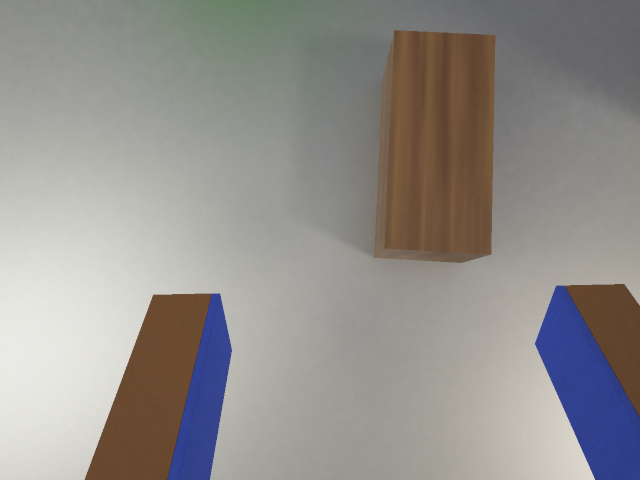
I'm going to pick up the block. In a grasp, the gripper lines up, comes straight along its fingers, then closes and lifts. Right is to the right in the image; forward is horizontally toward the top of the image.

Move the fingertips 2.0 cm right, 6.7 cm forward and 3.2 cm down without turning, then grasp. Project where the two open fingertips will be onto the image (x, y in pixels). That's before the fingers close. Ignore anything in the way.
[336, 52] and [556, 46]

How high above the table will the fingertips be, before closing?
3.5 cm

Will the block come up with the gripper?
No

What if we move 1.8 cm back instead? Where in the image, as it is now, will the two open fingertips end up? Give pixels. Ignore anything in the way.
[224, 425] and [549, 419]
